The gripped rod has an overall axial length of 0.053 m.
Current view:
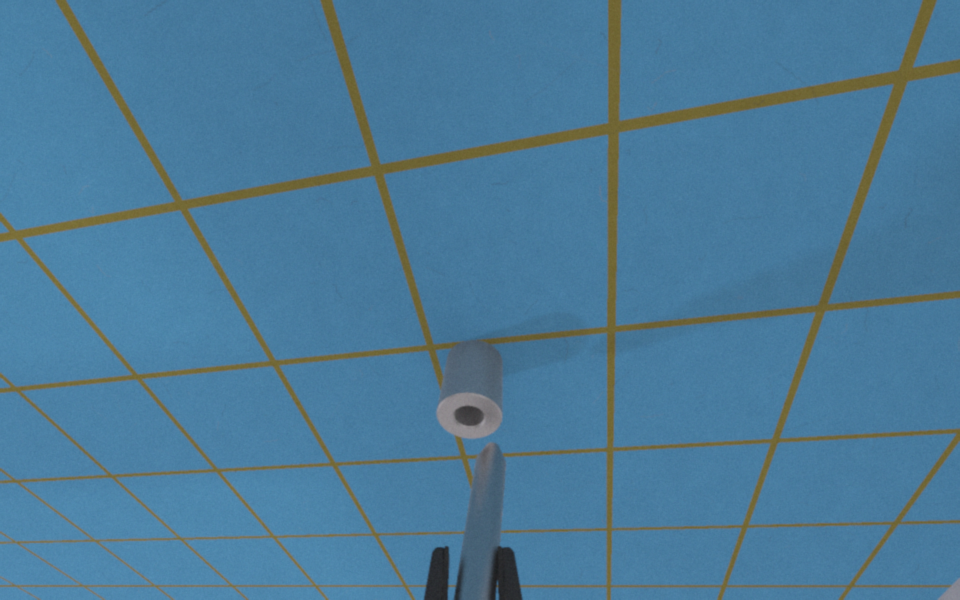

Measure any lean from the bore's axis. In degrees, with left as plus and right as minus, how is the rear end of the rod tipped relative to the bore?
+4°

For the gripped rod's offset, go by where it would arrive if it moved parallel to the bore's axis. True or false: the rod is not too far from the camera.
False

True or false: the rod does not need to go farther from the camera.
True

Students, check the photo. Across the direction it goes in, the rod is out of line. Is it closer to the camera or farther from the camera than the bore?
Farther

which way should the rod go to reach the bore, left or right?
left

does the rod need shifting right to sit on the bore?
no
